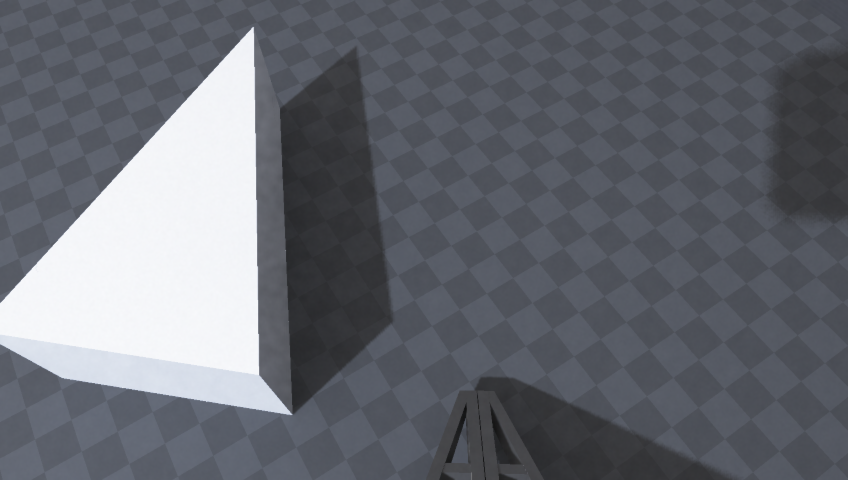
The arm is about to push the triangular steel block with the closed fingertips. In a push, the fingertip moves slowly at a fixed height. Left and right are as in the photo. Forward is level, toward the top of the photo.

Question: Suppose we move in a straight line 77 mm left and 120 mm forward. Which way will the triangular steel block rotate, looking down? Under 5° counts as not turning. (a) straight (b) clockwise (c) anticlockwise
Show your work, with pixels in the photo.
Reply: The push goes from (476, 398) to (225, 34).
In the photo, it goes mostly up.
The center of mass is at (196, 253). Projected to the push's height, it's at (209, 272).
The push's line passes right of the center of mass.
Pushing up, right of the center of mass, turns it counterclockwise.
Answer: c
